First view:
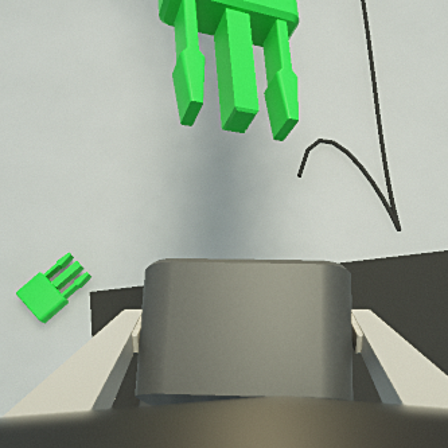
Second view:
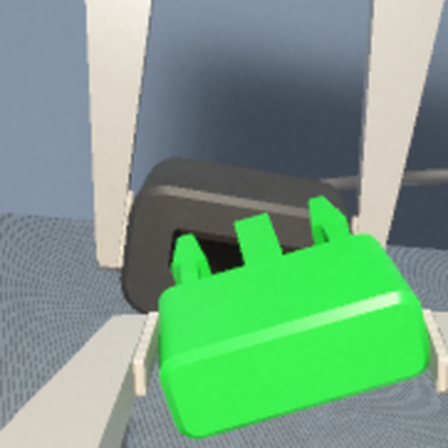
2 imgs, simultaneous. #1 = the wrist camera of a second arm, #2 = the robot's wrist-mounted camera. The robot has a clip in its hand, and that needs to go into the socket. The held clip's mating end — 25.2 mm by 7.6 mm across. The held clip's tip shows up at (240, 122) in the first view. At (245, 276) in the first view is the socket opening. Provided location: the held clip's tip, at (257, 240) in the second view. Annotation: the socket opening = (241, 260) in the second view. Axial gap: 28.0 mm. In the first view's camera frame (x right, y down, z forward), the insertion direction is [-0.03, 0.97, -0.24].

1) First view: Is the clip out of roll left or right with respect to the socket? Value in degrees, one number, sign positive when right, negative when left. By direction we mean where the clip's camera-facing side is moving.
24.5
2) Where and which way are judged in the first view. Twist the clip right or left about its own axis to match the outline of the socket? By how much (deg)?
Left, 24.5 degrees
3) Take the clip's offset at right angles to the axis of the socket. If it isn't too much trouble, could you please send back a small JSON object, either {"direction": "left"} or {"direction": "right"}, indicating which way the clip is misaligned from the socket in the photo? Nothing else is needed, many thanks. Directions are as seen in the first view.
{"direction": "left"}
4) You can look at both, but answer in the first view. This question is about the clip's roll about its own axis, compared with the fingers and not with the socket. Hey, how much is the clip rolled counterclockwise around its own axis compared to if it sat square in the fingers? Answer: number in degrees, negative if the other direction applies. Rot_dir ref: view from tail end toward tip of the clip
14.1
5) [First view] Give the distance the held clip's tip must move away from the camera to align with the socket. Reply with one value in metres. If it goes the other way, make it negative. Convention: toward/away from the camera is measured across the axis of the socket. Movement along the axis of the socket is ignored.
0.012
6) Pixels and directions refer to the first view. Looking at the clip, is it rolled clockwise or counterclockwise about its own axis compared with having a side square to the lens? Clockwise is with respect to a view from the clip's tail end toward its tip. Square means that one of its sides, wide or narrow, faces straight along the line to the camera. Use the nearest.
Counterclockwise
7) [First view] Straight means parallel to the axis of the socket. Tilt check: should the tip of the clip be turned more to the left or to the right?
left
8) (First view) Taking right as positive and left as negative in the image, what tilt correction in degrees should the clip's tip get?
-6.7°
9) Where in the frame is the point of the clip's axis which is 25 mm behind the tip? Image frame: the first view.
(230, 18)
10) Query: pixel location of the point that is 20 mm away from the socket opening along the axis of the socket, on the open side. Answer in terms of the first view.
(248, 188)
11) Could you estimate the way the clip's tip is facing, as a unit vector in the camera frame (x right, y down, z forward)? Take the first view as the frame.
[0.08, 0.96, -0.25]
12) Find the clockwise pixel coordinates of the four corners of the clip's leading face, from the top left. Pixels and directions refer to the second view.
(176, 238), (324, 195), (335, 242), (191, 284)
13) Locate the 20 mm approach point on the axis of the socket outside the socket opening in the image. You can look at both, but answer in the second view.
(237, 297)
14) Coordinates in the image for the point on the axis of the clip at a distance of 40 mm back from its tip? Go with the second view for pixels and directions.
(290, 345)
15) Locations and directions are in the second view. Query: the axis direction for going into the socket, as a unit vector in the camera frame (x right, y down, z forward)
[0.00, -0.36, 0.93]
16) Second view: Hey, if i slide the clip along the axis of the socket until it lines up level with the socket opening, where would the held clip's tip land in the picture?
(260, 196)
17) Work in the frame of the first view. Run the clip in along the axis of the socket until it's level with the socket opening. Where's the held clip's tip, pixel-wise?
(235, 254)
